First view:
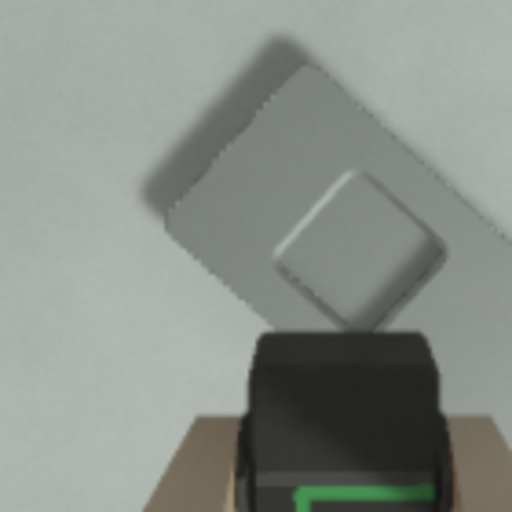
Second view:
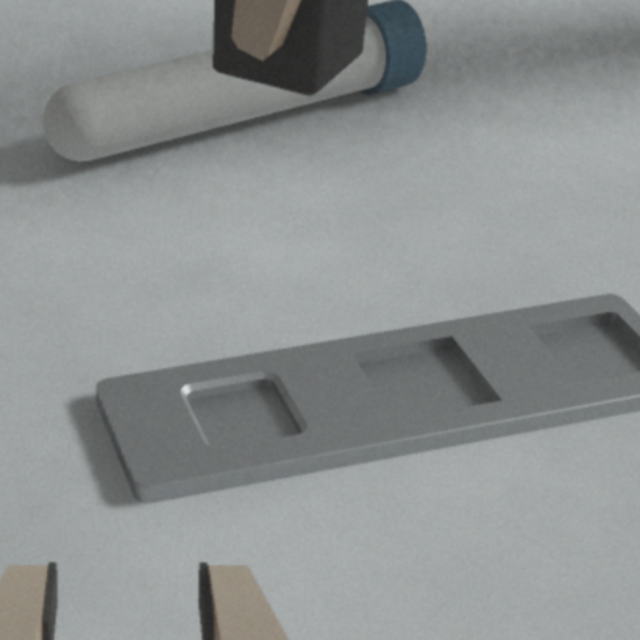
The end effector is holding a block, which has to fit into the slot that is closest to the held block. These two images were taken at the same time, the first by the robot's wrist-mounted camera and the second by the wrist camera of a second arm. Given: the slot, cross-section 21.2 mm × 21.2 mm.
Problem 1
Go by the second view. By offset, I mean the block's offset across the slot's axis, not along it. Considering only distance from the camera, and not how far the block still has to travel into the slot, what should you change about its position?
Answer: Move it farther from the camera

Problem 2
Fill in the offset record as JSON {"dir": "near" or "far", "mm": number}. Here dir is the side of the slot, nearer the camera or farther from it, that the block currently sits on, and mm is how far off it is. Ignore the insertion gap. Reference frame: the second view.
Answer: {"dir": "near", "mm": 7.9}

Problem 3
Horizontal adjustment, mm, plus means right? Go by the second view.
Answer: -3.8 mm

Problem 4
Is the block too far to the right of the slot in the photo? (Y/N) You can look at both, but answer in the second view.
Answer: Y
